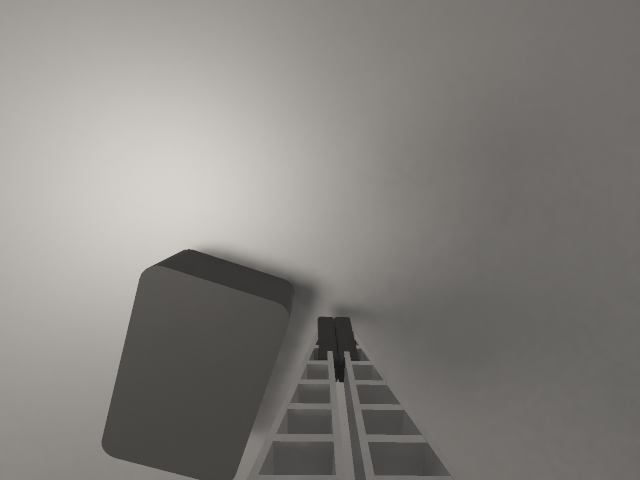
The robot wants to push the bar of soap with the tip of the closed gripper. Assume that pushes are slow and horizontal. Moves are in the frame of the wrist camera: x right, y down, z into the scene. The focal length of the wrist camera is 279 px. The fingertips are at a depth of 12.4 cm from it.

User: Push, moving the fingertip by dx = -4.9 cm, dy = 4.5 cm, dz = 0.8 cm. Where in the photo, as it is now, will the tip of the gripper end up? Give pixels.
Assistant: (229, 415)

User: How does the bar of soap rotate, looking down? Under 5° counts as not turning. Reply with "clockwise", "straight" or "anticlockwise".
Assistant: clockwise
